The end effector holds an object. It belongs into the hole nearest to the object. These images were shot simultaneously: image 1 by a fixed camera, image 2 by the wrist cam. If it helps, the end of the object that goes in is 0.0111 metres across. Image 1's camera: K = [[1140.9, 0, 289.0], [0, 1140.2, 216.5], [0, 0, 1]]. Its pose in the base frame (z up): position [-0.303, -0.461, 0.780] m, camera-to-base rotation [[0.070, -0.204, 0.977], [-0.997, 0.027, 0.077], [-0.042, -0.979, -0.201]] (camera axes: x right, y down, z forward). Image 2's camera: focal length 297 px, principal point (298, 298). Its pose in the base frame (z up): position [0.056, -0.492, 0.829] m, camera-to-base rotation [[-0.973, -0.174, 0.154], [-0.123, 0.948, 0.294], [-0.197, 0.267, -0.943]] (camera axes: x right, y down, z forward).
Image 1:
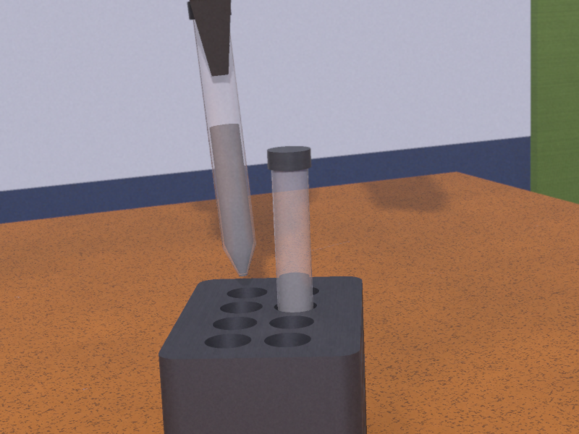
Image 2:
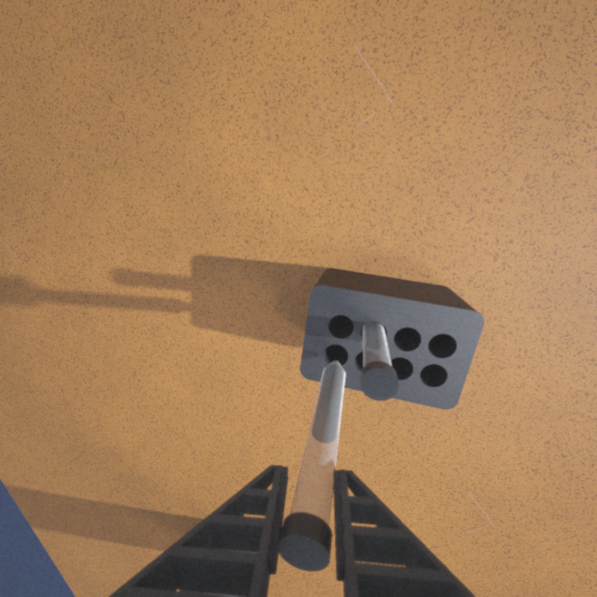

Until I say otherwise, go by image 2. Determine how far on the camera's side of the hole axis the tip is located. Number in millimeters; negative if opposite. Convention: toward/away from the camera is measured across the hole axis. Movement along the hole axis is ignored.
-0.9

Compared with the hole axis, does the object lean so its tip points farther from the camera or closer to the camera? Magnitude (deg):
closer, 4.1°
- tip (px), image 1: (243, 275)
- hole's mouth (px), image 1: (247, 292)
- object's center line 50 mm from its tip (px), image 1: (223, 123)
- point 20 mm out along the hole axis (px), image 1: (244, 233)
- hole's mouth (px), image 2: (335, 355)
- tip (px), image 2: (335, 362)
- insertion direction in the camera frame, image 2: [0.20, -0.27, 0.94]
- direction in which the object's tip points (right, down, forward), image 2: [0.21, -0.34, 0.92]
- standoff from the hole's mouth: 6.1 mm
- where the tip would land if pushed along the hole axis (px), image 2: (336, 357)
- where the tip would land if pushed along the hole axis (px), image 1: (244, 293)
